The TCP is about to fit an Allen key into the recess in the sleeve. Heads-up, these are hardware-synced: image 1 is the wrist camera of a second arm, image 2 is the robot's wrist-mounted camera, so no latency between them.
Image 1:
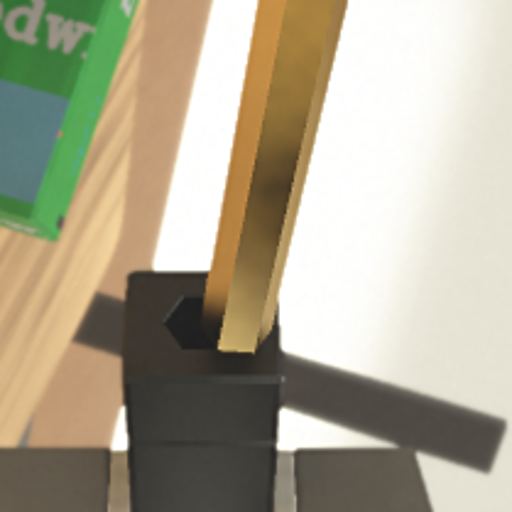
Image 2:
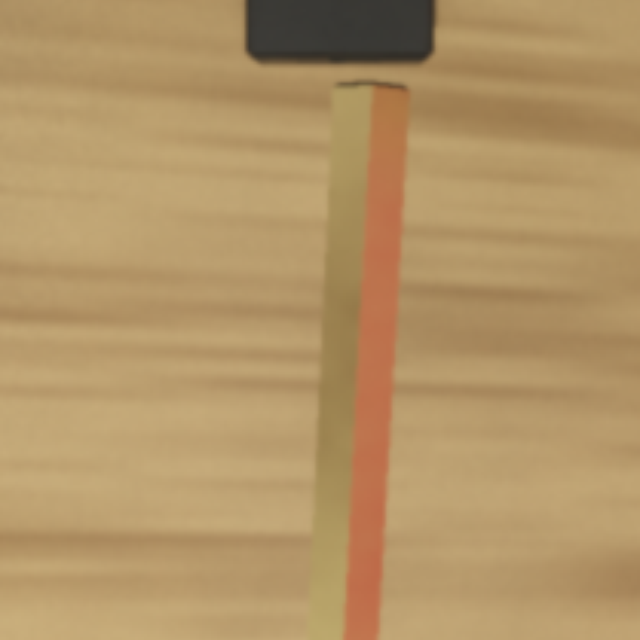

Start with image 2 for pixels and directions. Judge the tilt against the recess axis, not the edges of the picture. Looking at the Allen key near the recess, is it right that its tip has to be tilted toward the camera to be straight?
Yes

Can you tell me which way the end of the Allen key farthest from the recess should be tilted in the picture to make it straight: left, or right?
Right

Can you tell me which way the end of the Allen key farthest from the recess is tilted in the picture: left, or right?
Left

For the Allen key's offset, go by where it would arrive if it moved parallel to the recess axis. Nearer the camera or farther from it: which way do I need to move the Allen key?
Farther from it.

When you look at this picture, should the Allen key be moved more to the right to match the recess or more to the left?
left

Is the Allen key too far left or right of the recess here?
right
